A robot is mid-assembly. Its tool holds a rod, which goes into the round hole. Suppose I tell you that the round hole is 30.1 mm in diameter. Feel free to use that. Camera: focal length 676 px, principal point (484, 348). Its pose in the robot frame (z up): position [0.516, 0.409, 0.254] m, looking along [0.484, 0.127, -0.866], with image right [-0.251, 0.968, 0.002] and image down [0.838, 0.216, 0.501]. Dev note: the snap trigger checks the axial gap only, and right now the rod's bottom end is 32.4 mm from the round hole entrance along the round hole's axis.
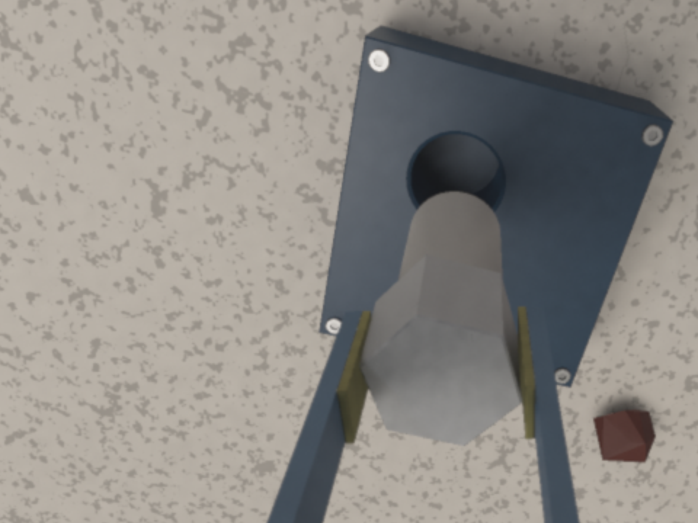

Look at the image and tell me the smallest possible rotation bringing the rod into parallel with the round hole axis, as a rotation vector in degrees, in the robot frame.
[1, -3, 0]
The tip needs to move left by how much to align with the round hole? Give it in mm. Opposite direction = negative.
1.5
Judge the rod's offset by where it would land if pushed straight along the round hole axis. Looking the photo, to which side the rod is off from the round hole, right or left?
Right
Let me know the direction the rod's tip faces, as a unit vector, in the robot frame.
[-0.06, -0.01, -1.00]
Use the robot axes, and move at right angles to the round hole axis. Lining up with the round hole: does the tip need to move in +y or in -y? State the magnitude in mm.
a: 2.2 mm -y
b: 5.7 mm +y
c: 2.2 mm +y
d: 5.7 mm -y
a
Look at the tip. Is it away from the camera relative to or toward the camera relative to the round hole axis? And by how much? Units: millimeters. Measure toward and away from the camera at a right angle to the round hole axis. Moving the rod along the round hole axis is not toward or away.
away, 6.0 mm
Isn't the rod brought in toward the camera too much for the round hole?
No
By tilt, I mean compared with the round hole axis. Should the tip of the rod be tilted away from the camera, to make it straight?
Yes
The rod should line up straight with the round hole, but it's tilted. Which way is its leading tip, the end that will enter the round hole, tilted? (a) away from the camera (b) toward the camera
b
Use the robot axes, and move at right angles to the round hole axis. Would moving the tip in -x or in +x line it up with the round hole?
-x
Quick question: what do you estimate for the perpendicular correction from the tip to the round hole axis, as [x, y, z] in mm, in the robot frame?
[-5.8, -2.2, 0.0]
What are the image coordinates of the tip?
(455, 235)
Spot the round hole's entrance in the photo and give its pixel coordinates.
(456, 182)
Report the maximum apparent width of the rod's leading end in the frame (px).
90 px
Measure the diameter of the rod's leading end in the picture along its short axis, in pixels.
83 px
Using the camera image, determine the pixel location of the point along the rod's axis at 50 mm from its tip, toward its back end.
(447, 325)
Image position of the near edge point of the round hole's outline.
(461, 135)
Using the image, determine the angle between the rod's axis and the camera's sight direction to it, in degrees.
24°
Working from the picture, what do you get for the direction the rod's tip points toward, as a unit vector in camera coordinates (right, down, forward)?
[0.00, -0.55, 0.83]
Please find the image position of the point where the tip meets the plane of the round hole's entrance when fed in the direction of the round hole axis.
(458, 200)
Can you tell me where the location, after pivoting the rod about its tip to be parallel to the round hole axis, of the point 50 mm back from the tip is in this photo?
(447, 313)
